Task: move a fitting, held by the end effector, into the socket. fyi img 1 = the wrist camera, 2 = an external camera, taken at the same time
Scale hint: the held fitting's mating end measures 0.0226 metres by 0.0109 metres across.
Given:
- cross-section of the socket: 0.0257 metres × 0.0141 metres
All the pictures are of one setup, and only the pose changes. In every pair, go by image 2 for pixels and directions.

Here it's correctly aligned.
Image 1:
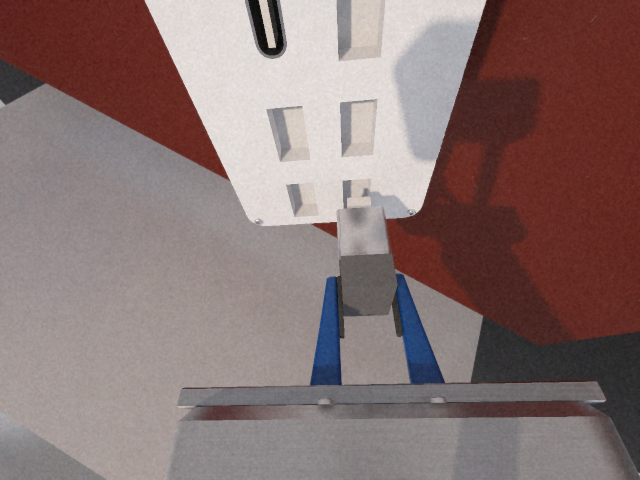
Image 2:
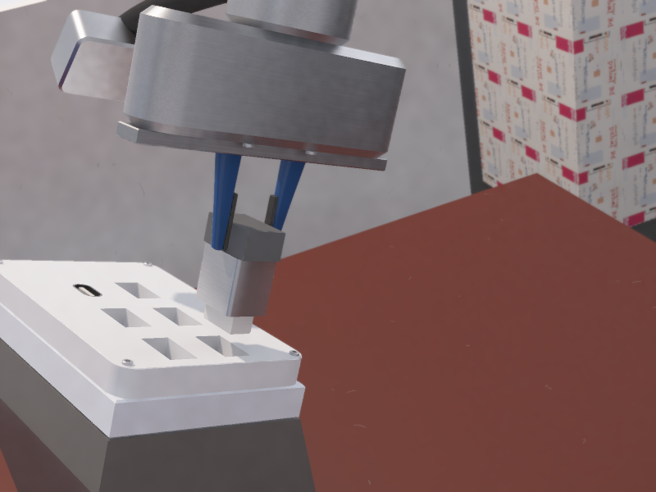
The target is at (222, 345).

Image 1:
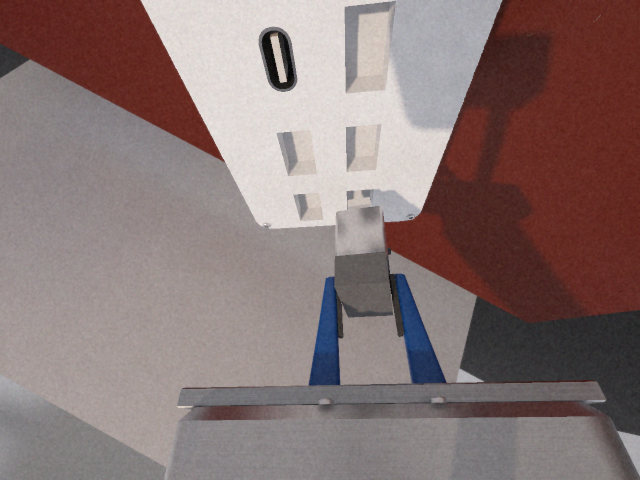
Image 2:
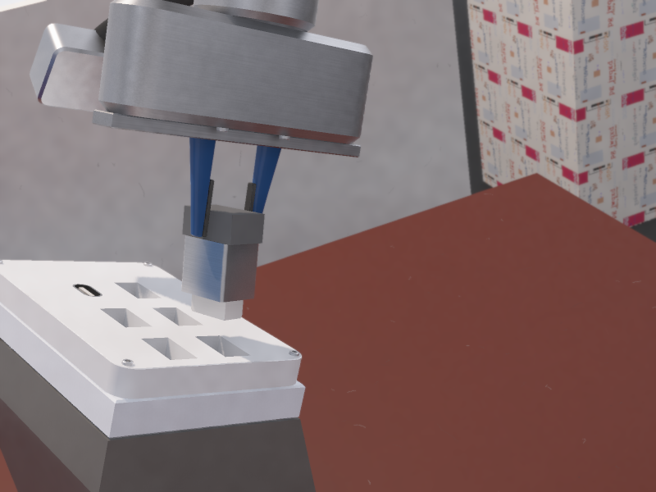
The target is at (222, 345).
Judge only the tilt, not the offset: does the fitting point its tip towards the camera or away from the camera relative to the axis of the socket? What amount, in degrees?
Towards, 4°

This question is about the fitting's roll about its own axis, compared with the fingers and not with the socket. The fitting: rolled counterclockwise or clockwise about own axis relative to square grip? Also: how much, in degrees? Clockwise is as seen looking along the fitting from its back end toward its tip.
Counterclockwise, 9°

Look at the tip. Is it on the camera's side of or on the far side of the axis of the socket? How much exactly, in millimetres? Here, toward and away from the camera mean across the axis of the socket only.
Far side, 7 mm

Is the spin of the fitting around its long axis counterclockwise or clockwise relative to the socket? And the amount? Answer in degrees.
Counterclockwise, 9°
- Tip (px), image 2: (216, 314)
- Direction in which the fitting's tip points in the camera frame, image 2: [-0.09, 0.99, 0.14]

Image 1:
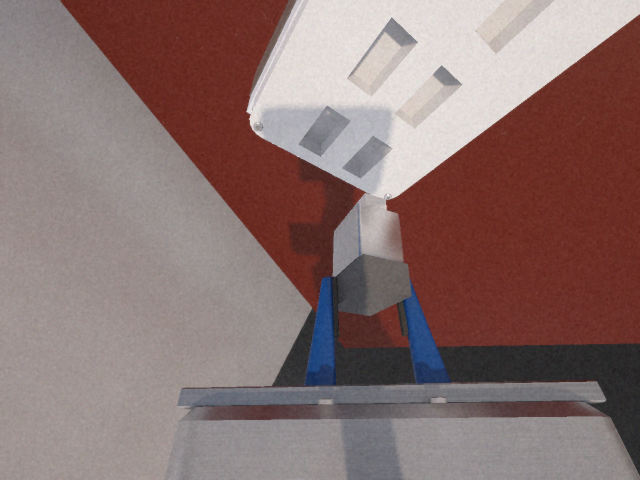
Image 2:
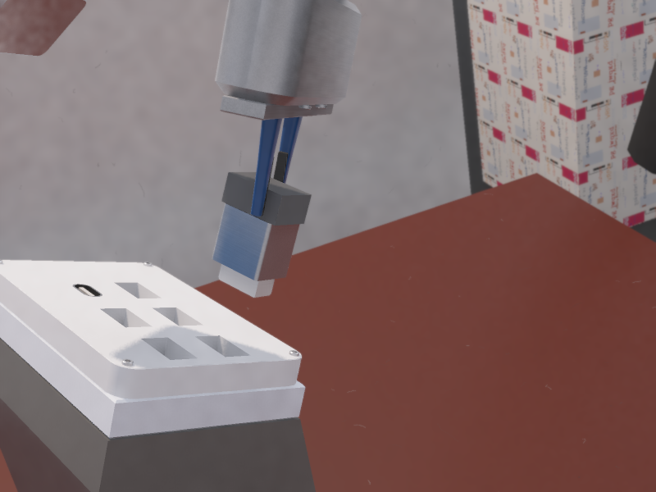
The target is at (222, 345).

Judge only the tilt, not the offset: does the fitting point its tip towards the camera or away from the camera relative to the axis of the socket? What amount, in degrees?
Away, 3°

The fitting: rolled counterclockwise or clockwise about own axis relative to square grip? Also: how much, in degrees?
Clockwise, 26°

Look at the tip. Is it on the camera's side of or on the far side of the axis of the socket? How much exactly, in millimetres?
Camera's side, 5 mm

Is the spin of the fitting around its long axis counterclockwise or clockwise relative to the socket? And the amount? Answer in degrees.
Counterclockwise, 13°
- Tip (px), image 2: (244, 287)
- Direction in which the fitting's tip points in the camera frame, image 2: [-0.25, 0.94, 0.25]

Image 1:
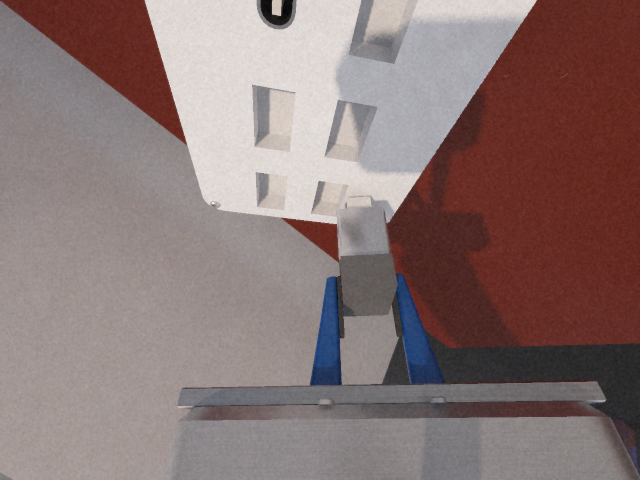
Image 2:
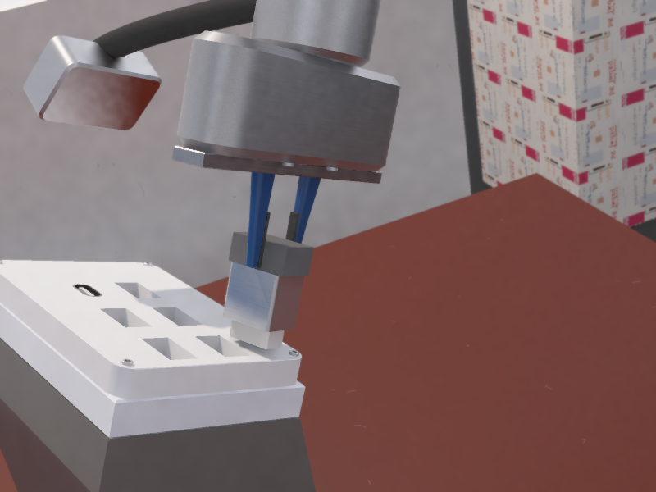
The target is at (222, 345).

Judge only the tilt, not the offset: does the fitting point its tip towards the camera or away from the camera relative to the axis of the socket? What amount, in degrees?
Towards, 4°

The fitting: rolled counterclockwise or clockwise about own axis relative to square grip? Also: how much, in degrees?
0°

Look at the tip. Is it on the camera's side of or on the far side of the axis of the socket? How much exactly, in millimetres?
Far side, 7 mm

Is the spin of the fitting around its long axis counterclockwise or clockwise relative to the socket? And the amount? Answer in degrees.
Counterclockwise, 15°
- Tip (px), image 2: (255, 342)
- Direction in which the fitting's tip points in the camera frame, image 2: [-0.18, 0.97, 0.13]

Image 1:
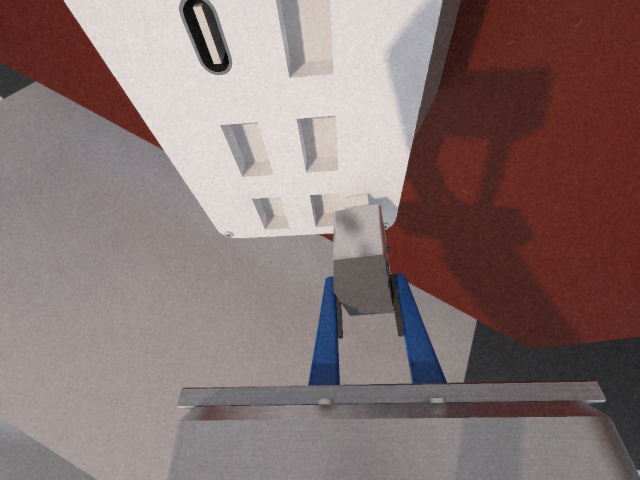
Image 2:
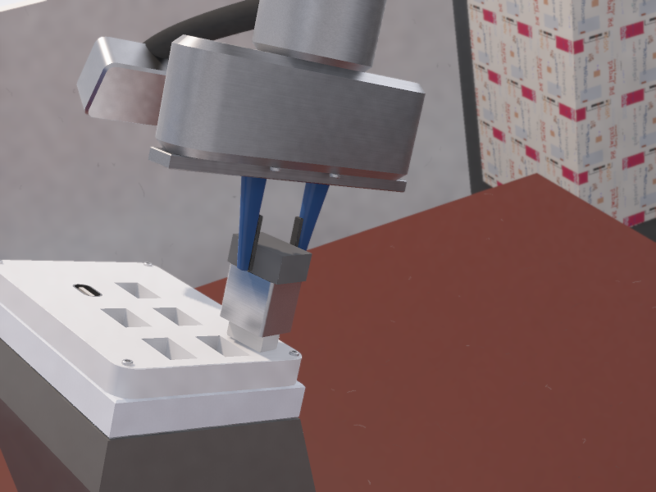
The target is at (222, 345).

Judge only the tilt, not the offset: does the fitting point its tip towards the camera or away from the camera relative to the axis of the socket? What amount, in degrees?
Away, 2°

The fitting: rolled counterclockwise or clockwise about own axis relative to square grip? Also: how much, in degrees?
Counterclockwise, 11°

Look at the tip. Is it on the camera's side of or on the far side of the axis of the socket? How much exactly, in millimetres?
Far side, 11 mm

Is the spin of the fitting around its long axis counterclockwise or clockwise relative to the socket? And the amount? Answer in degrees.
Counterclockwise, 11°
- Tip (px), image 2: (251, 342)
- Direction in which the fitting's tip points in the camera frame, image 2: [-0.22, 0.95, 0.24]
